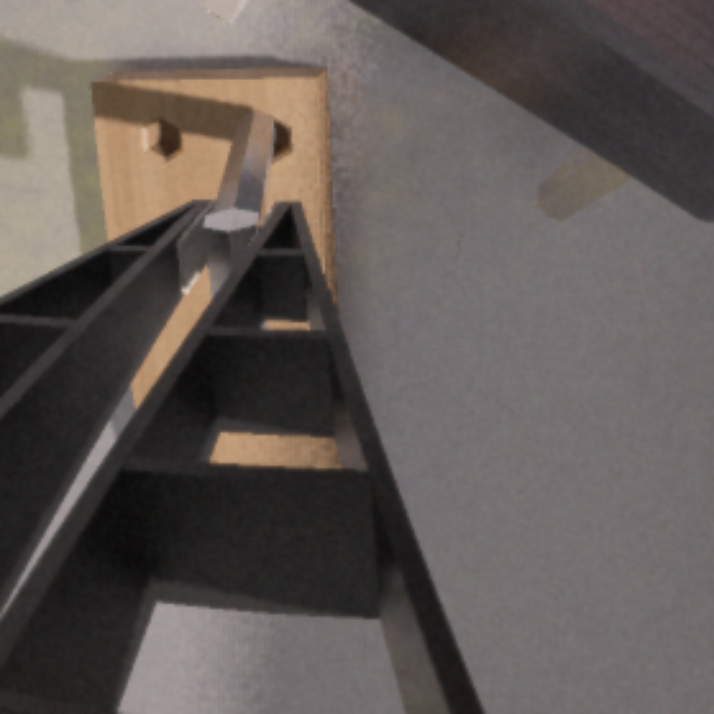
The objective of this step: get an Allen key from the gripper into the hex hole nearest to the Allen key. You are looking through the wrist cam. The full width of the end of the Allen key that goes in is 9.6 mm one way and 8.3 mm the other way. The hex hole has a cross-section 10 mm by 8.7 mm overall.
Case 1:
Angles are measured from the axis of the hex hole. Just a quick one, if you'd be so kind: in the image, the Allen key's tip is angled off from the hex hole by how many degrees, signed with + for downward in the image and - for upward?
-3°
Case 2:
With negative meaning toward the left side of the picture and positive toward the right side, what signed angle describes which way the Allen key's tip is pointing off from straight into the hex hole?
-11°
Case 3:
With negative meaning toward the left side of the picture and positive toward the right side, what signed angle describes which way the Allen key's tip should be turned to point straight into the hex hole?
+11°
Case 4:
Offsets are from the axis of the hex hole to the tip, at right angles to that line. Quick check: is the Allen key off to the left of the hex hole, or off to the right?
It's off to the left.
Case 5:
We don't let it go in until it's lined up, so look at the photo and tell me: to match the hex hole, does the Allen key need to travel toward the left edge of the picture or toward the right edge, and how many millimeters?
Toward the right edge, 3 mm
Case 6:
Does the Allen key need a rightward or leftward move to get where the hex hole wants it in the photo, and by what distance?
Rightward, 3 mm
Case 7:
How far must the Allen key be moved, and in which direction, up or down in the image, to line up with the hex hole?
3 mm down
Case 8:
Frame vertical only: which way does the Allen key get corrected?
Toward the bottom
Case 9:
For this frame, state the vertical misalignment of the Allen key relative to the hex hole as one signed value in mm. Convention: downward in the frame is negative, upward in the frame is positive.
+3 mm
